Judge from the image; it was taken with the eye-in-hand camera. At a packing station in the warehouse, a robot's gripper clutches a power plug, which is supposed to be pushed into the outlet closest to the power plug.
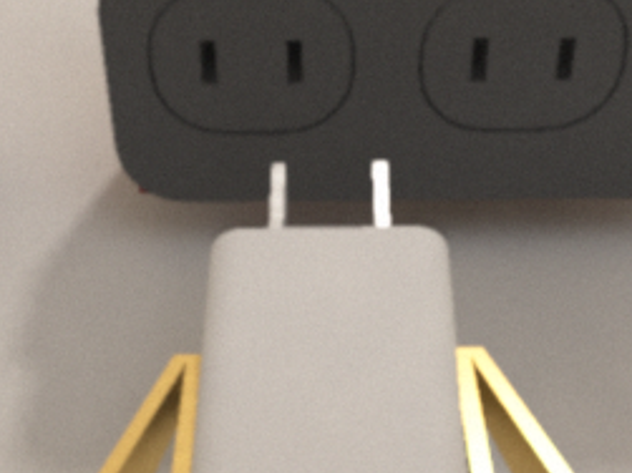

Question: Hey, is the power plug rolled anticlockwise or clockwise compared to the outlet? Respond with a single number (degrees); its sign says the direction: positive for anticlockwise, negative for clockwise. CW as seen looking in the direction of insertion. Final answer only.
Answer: 1
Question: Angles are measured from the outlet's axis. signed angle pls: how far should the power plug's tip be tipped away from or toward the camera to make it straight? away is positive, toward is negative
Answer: +8°
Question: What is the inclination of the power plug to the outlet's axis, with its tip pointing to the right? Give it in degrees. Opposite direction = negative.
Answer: 1
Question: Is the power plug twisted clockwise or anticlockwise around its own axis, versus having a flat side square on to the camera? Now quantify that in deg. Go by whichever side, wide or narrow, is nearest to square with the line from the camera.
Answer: anticlockwise, 1 degree
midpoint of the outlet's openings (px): [251, 62]
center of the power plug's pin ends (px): [329, 180]
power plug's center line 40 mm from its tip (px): [329, 432]
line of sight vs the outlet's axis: 28 degrees
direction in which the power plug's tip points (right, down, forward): [0.01, -0.75, 0.67]
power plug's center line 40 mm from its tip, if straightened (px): [336, 397]
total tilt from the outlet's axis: 8 degrees
